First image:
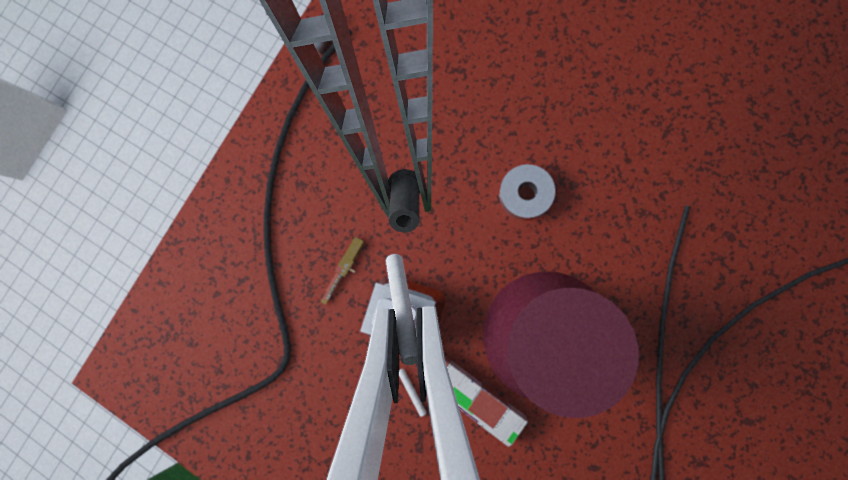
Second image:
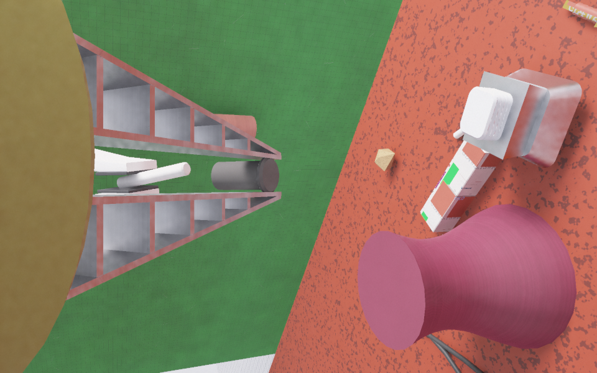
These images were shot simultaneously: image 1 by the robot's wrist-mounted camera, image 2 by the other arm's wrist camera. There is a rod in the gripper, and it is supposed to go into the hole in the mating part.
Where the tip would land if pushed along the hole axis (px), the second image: [221, 167]
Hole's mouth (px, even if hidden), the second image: [219, 175]
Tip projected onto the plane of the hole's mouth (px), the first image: [395, 224]

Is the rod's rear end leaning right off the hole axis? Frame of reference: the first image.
Yes

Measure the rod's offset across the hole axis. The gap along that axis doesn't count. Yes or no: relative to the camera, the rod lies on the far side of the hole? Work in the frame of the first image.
Yes
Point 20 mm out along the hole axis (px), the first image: [403, 259]
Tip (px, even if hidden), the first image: [394, 258]
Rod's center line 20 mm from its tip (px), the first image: [401, 303]
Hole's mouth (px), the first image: [404, 221]
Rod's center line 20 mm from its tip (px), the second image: [153, 175]
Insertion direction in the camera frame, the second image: [0.89, 0.00, -0.46]
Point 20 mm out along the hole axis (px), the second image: [181, 176]
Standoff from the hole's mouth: 18.1 mm
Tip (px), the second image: [186, 168]
